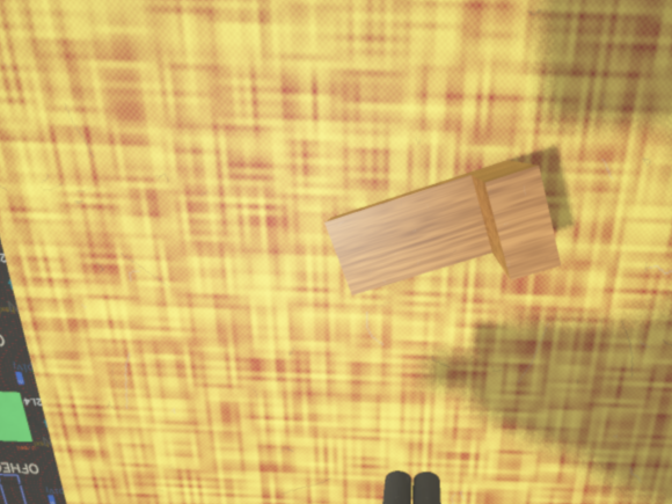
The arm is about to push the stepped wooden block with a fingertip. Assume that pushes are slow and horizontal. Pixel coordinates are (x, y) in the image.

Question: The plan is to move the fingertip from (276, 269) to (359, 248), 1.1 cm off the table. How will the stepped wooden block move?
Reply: It slides along with almost no turn.
